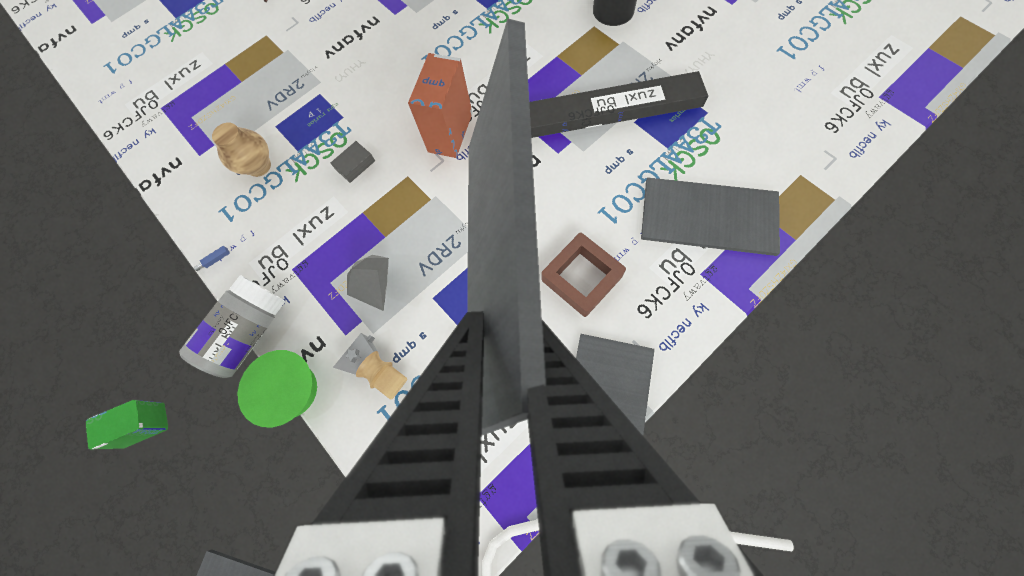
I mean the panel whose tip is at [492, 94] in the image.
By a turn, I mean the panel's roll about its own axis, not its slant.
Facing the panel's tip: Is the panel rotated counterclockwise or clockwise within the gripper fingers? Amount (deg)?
counterclockwise, 16°

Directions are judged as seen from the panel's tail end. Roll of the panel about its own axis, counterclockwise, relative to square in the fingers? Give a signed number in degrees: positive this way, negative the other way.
-16

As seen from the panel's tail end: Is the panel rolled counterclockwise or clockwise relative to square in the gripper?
clockwise
